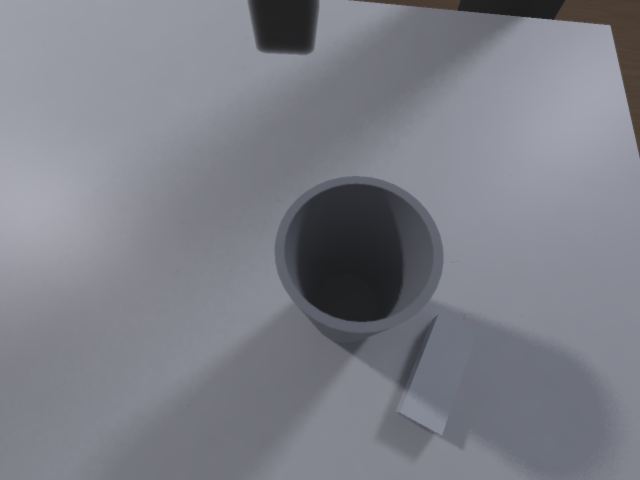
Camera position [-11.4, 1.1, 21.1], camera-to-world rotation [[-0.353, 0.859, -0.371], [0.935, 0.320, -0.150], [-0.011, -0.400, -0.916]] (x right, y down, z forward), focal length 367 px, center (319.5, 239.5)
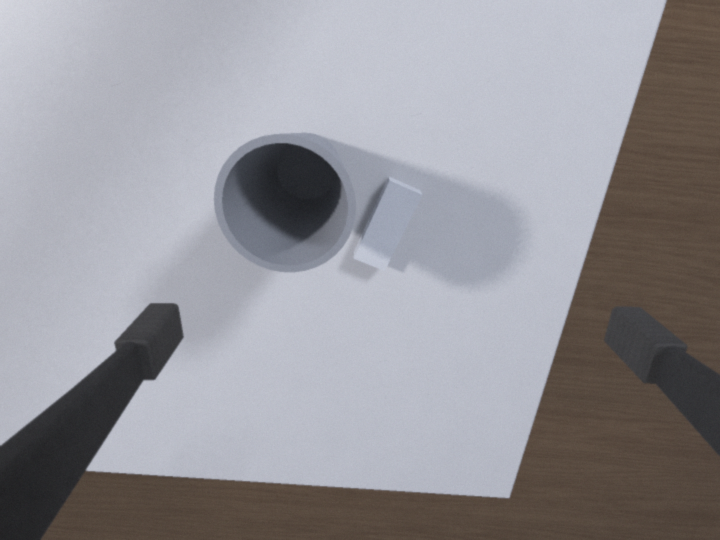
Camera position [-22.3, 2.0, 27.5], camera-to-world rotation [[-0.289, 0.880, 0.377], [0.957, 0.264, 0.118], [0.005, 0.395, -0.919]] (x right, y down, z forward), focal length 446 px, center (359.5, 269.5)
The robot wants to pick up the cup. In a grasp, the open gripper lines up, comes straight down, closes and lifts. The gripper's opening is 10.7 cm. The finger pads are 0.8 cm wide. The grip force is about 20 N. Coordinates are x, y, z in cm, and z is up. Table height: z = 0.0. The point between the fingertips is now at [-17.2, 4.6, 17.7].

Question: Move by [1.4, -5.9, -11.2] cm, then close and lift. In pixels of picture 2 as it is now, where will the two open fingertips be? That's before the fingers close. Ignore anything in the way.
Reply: [138, 196] and [362, 198]

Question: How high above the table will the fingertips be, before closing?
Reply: 6.4 cm

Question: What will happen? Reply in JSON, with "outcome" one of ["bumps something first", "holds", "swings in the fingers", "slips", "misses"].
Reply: {"outcome": "holds"}

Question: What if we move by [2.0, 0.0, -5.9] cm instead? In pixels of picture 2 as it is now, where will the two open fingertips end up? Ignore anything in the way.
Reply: [229, 288] and [504, 291]

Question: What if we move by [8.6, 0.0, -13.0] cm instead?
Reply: [241, 333] and [422, 334]

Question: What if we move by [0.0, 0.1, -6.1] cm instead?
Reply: [242, 239] and [525, 241]

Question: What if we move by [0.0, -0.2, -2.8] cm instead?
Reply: [209, 272] and [556, 275]

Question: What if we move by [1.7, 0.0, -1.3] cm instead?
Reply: [190, 348] and [554, 350]

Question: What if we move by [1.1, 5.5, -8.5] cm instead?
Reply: [369, 278] and [606, 280]
